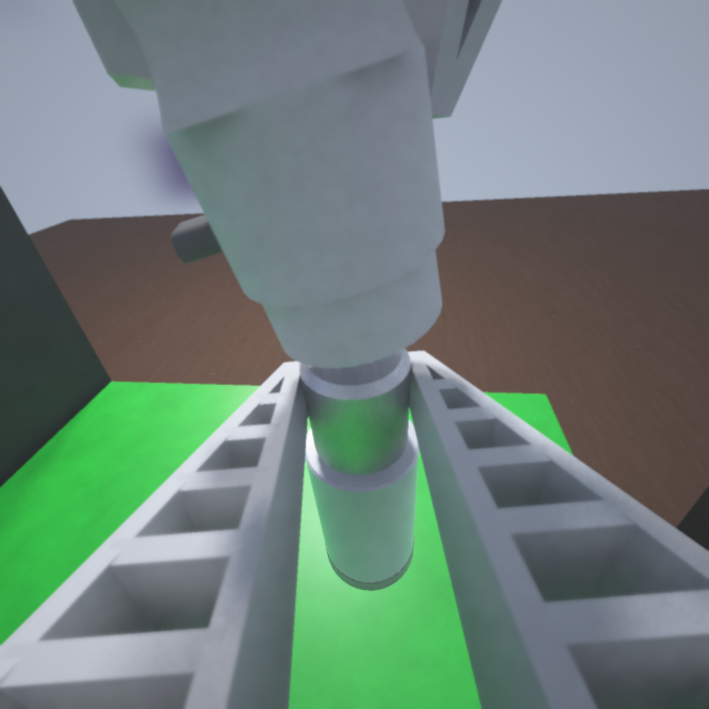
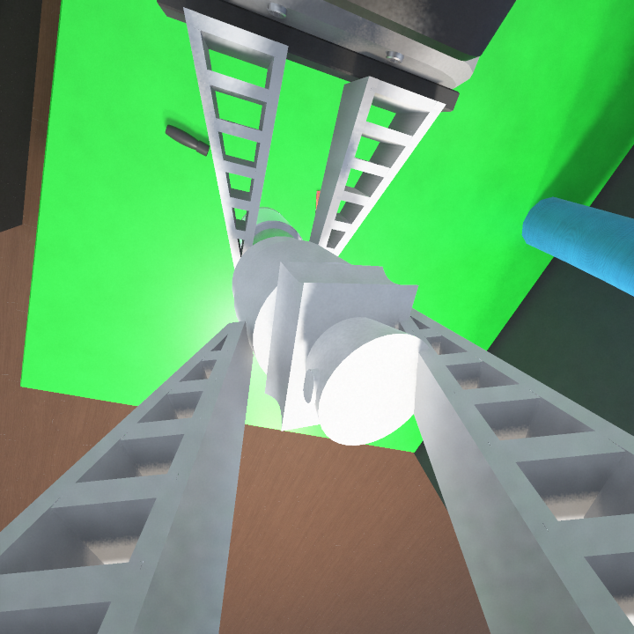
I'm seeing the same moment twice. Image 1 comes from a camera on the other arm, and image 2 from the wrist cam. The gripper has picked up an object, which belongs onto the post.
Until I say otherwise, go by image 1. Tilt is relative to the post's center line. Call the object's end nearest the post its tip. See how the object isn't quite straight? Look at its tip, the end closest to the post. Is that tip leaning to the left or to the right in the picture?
Right
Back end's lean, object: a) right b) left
b
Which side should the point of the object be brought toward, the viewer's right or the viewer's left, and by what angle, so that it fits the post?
The viewer's left, 11°
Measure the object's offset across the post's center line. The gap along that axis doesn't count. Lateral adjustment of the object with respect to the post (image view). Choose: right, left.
Left
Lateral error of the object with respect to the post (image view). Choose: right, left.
Right
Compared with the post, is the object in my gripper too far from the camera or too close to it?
It's too far from the camera.
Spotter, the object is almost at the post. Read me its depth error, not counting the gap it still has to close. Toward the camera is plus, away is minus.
-1.9 mm
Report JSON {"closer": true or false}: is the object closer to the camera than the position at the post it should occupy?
{"closer": false}
